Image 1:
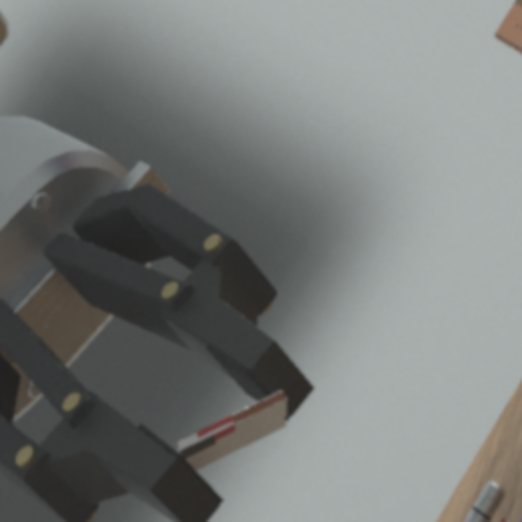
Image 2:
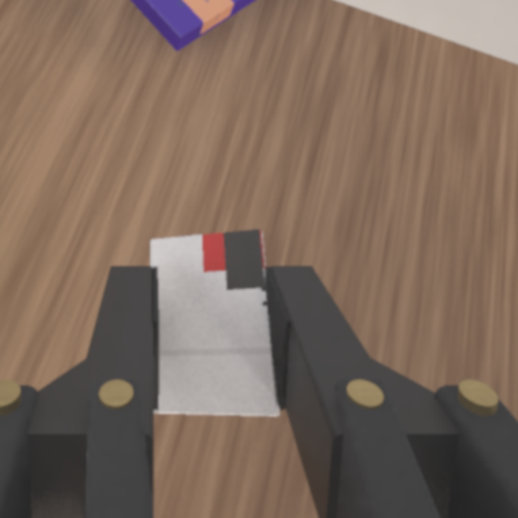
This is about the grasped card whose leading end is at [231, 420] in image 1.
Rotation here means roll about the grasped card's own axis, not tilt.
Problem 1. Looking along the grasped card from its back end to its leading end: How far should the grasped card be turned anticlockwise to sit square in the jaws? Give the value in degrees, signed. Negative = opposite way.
-25
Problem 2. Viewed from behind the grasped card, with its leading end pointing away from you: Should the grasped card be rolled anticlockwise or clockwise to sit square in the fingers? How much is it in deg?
Clockwise, 25 degrees
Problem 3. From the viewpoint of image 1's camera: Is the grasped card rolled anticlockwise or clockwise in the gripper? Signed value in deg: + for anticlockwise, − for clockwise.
-25
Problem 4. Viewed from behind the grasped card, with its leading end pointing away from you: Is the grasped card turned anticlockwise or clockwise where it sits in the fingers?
Anticlockwise
